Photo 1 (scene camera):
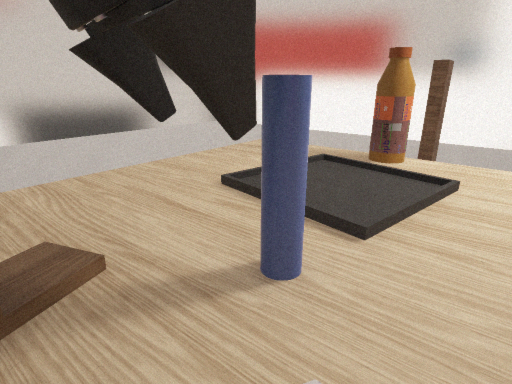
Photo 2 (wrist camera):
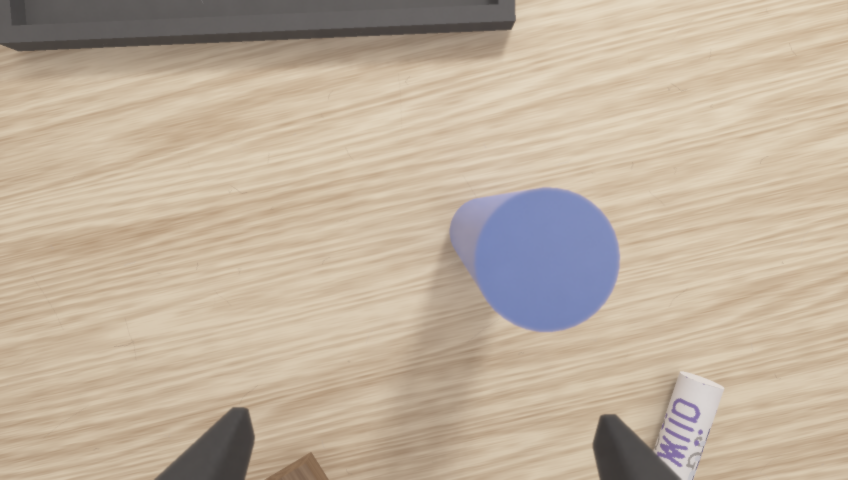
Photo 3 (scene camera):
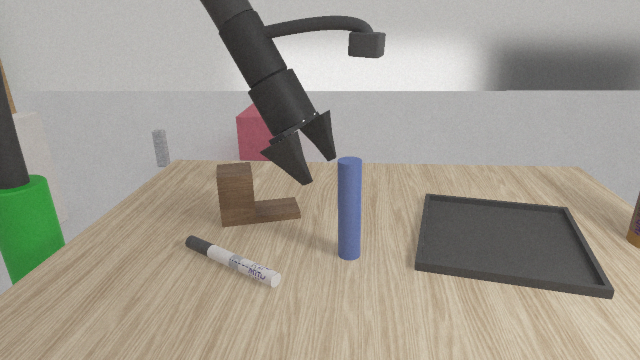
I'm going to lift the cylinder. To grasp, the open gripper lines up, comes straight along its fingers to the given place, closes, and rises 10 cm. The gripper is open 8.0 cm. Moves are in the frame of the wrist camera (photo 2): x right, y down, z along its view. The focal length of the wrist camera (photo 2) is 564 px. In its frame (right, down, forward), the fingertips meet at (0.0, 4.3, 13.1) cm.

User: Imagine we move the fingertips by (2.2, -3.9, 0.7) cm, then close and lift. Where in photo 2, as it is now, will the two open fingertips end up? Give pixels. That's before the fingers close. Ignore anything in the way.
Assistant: (348, 255) and (675, 260)

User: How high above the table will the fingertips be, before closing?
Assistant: 8.4 cm

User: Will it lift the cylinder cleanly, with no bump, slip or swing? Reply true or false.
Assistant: true
